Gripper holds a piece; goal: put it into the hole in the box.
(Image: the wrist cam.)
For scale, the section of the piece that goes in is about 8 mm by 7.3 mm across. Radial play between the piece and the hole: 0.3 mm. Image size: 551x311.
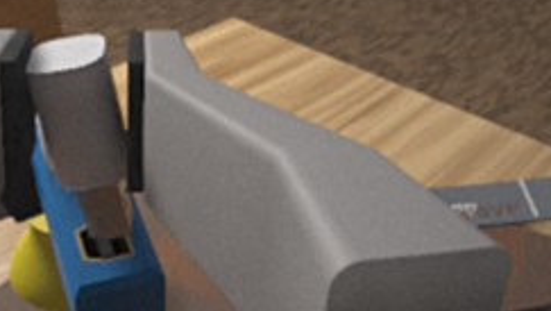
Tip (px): (111, 225)
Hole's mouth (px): (103, 240)
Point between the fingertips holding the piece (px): (81, 88)
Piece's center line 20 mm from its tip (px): (84, 128)
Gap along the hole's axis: 5.2 mm
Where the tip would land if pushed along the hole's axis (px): (113, 242)
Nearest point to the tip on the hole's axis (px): (101, 222)
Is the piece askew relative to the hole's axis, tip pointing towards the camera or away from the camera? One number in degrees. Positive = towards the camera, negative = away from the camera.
16
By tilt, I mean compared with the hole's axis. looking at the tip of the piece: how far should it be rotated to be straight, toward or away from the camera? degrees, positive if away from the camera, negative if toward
+16°
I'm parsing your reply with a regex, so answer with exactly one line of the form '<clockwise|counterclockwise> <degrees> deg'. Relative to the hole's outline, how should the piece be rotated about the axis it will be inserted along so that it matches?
counterclockwise 16 deg
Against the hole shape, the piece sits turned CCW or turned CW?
CW
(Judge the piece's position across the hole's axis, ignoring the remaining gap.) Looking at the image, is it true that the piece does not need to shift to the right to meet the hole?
Yes
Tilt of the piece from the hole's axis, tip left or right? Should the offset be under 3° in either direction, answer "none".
Right
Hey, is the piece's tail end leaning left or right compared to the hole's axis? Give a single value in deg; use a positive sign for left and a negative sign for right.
8
